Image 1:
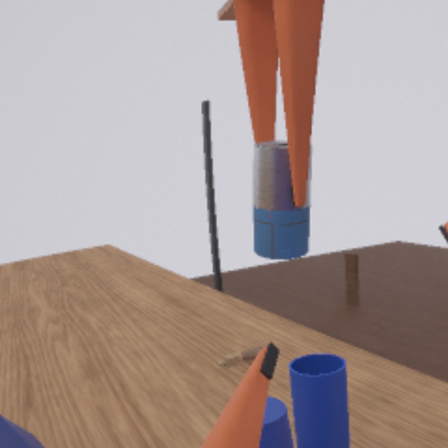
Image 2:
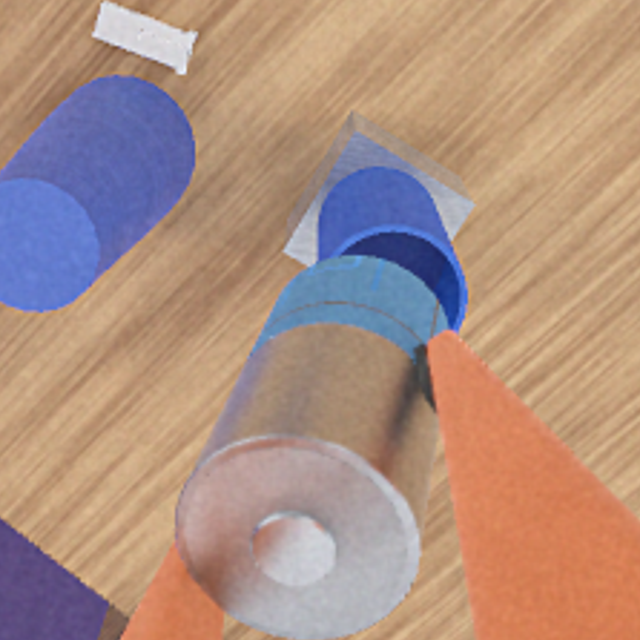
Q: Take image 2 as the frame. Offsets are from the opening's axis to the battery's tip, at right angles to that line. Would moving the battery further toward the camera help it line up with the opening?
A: No
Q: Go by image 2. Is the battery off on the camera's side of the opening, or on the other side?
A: the camera's side
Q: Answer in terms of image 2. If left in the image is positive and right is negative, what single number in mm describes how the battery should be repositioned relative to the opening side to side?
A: -6.2 mm
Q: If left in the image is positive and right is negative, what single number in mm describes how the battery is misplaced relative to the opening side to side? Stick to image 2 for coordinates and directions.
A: +6.2 mm
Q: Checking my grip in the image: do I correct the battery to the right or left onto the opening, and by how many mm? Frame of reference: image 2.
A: Right, 6.2 mm
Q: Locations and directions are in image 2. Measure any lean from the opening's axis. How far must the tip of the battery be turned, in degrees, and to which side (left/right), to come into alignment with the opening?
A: 10 degrees, left
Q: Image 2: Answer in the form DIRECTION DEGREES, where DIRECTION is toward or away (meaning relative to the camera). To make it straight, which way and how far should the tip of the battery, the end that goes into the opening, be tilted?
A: away 5
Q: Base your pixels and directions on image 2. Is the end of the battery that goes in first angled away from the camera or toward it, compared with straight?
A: toward
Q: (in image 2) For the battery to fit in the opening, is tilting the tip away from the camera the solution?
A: Yes
